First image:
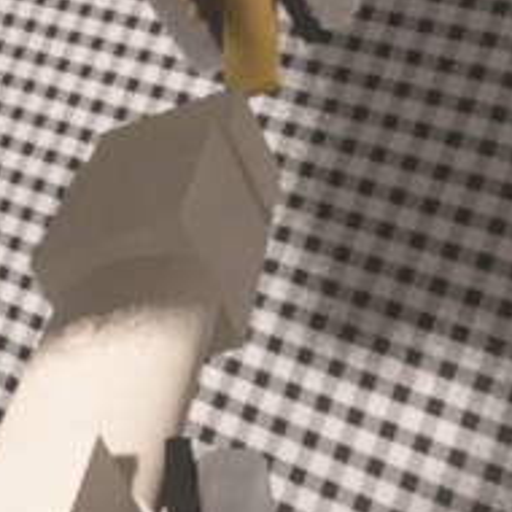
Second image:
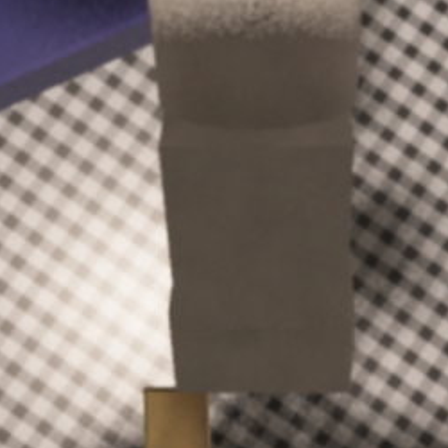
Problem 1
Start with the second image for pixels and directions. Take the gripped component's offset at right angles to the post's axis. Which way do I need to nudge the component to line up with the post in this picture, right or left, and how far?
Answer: Left, 9.0 mm
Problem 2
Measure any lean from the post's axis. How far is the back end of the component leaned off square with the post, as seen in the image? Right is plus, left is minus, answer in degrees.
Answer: -2°
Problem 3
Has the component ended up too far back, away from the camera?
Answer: Yes
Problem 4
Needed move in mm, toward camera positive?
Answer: 2.4 mm
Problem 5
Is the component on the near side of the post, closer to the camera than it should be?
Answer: No
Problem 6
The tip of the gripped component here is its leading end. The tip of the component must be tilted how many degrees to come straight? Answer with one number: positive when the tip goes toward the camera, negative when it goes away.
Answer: +21°
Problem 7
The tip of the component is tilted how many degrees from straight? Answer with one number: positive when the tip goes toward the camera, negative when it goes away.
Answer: -21°
